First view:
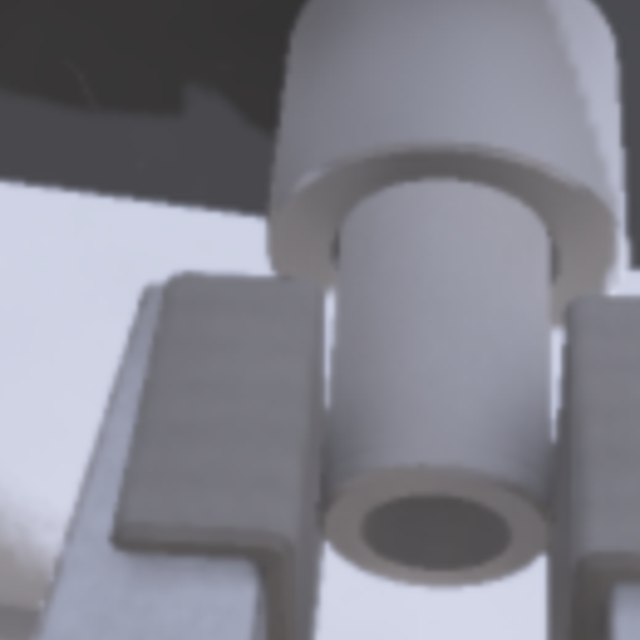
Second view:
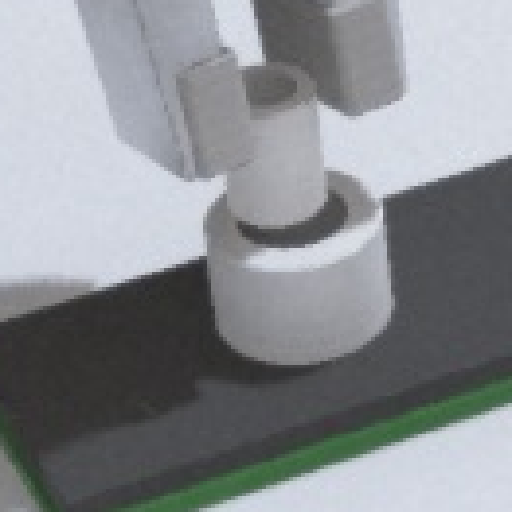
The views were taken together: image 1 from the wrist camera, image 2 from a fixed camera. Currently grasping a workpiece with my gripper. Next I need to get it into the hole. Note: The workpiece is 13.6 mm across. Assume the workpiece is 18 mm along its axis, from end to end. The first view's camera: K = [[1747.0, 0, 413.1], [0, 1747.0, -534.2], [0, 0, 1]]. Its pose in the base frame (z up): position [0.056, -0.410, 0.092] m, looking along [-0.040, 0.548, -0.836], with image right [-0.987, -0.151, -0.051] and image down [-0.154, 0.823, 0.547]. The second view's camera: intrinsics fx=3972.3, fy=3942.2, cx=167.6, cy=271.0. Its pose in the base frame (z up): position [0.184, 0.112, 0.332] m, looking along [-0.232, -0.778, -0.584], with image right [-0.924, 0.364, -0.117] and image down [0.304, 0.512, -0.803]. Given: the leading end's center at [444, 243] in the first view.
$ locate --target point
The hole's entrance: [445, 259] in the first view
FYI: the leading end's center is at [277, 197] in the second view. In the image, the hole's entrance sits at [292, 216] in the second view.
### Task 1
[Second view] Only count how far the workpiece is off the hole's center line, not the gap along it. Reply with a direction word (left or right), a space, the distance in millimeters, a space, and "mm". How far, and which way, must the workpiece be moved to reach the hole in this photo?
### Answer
right 2 mm
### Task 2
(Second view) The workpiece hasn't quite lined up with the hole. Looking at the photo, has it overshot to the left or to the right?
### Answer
It has overshot to the left.
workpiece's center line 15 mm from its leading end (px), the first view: [437, 481]
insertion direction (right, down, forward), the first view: [0.05, -0.55, 0.84]
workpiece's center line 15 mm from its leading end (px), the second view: [267, 106]
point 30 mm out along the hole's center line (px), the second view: [269, 30]
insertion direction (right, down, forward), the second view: [0.12, 0.80, 0.58]
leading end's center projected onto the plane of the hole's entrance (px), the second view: [278, 204]
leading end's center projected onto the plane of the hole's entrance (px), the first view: [444, 227]
